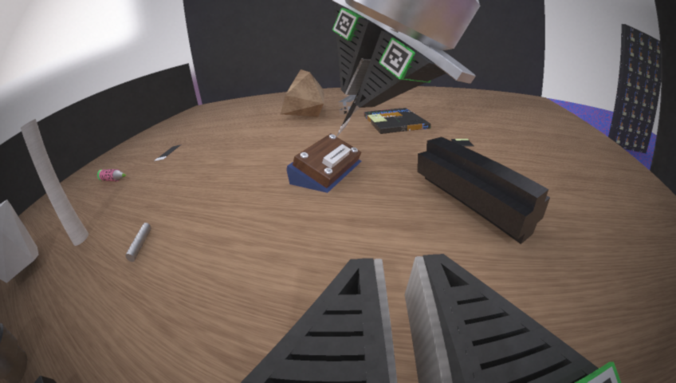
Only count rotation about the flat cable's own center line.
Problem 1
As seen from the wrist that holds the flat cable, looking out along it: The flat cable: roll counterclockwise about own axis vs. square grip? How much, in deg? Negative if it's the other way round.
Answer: 30
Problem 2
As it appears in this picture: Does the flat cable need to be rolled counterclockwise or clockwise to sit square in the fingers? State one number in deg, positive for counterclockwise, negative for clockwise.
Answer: -30
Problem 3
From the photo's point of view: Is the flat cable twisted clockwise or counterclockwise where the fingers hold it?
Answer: Counterclockwise
